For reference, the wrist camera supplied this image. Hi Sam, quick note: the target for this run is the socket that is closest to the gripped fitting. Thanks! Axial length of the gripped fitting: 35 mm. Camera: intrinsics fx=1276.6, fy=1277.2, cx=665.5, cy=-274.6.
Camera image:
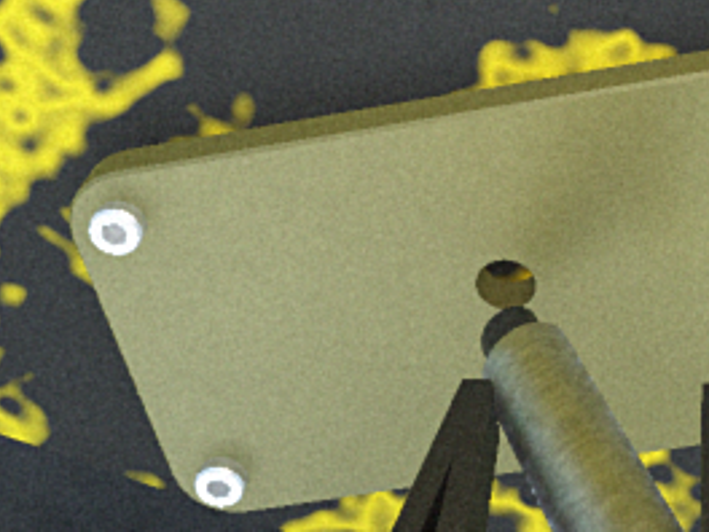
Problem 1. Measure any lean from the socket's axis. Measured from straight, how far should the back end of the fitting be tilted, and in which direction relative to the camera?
10.1°, away from the camera
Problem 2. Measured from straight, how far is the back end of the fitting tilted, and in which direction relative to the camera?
10.1°, toward the camera
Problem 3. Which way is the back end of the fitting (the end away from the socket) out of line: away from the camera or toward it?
Toward it
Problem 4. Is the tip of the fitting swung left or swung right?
It's swung left.
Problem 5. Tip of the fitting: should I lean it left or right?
Right.
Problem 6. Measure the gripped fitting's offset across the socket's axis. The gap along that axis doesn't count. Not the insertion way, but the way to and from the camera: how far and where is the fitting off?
1 mm too far from the camera
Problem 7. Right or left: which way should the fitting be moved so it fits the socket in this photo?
left
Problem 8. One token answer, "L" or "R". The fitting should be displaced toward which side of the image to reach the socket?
L
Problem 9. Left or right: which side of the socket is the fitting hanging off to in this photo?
right
